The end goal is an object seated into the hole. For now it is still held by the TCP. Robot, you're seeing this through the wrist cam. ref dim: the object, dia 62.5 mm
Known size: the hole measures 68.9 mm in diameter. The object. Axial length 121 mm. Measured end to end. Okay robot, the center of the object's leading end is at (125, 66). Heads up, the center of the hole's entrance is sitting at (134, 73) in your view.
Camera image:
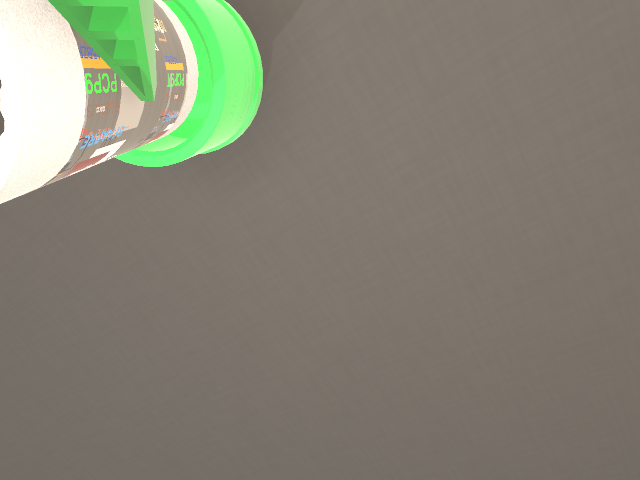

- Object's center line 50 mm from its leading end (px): (48, 64)
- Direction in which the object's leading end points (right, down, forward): [0.00, -0.40, 0.92]
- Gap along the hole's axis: 5.1 mm
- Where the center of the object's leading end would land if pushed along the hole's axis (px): (132, 67)
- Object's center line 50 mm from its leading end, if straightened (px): (27, 61)
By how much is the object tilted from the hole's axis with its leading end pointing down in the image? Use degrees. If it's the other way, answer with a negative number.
-1
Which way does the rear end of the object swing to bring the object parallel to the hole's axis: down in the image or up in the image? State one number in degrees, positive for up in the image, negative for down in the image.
1
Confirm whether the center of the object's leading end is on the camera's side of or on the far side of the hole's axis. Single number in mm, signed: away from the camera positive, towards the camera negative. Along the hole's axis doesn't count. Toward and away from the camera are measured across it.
0.4
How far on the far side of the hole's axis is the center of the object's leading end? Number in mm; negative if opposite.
0.4
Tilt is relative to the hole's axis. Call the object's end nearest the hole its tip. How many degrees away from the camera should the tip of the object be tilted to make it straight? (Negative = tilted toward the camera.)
-7°
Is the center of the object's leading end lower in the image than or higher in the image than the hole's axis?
Higher
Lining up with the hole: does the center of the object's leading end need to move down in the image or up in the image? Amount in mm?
Down, 2.3 mm
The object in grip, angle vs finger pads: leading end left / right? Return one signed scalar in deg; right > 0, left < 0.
0
